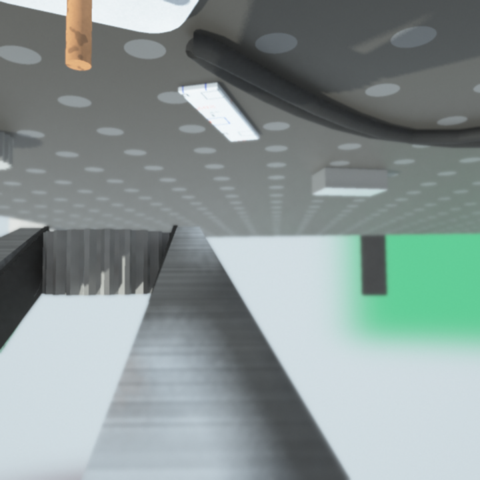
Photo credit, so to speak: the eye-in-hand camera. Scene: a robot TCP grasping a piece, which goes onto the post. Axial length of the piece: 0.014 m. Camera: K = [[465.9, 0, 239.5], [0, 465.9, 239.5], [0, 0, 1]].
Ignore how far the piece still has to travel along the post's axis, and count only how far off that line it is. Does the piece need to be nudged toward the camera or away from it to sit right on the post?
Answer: Toward it

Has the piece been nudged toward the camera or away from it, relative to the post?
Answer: Away from it

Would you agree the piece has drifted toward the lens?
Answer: No

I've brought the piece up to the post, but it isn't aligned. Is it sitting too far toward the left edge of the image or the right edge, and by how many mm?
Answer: The right edge, 7.7 mm

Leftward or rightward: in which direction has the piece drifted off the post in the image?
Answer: Rightward

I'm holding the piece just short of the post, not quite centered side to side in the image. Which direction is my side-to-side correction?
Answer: Leftward.
